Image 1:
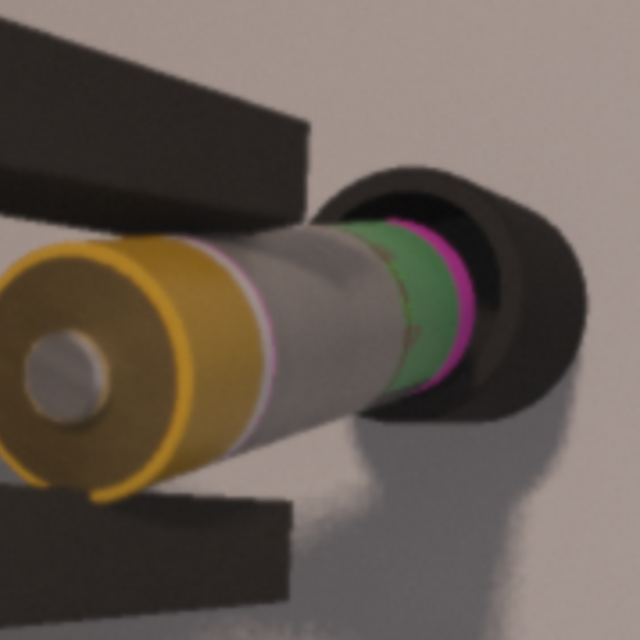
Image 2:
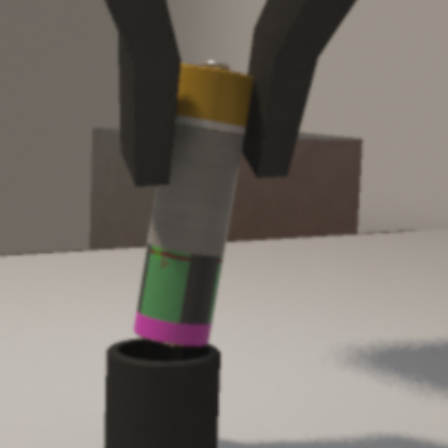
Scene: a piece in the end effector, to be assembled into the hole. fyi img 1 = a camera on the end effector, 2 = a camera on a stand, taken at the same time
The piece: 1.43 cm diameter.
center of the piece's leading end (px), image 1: (390, 309)
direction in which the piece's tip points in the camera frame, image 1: [0.49, -0.20, 0.85]
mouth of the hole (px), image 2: (164, 349)

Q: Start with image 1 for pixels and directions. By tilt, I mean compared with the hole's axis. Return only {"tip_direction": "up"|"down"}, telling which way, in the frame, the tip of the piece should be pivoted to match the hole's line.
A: {"tip_direction": "down"}

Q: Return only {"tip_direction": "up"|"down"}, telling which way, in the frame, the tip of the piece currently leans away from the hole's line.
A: {"tip_direction": "up"}
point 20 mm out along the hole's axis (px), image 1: (304, 275)
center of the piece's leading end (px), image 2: (170, 337)
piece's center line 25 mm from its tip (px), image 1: (263, 335)
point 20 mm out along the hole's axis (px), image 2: (167, 242)
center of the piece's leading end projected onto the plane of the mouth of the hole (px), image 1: (399, 310)
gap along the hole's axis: 2 mm
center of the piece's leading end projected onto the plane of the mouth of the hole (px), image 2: (170, 349)
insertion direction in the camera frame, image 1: [0.49, -0.07, 0.87]
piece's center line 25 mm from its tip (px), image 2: (193, 205)

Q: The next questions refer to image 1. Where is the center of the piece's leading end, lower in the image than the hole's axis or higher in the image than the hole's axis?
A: lower
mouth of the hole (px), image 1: (399, 295)

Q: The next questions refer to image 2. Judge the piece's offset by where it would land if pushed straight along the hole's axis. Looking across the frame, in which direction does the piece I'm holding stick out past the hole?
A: To the right.
